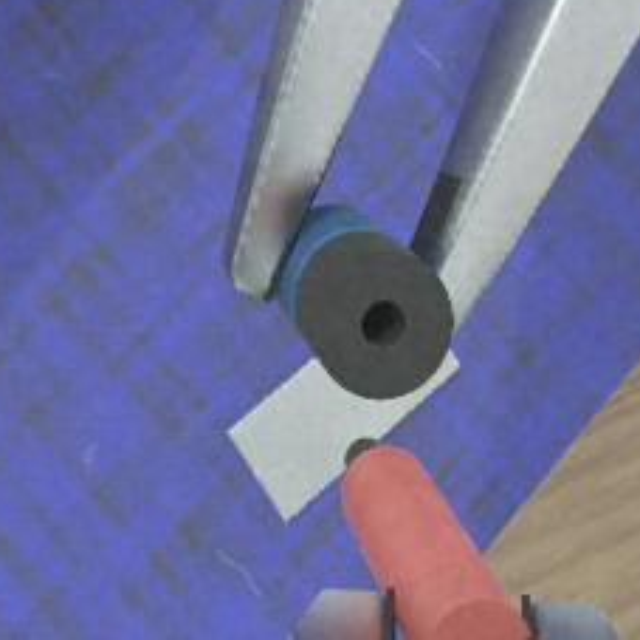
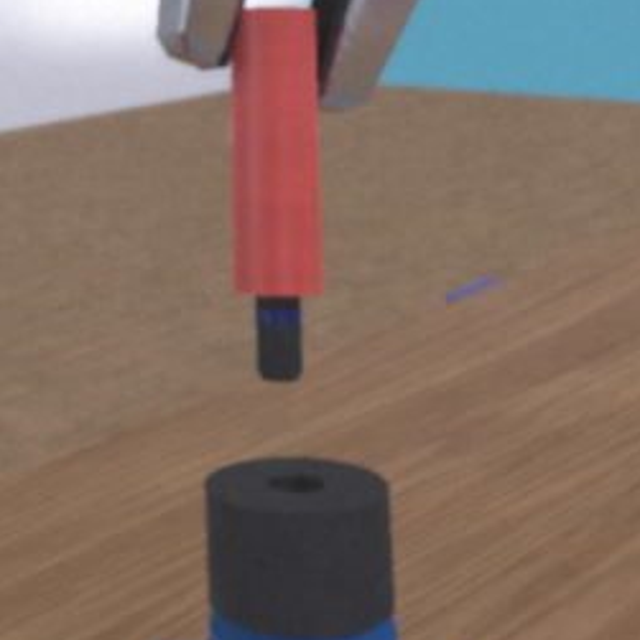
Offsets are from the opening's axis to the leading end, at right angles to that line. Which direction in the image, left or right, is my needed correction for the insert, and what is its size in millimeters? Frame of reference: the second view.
Right, 1.0 mm

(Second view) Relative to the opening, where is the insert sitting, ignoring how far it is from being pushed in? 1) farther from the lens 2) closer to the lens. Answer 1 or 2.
1

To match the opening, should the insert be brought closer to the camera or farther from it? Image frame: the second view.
Closer

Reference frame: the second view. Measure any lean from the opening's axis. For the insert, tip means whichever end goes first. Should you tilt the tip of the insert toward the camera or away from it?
away
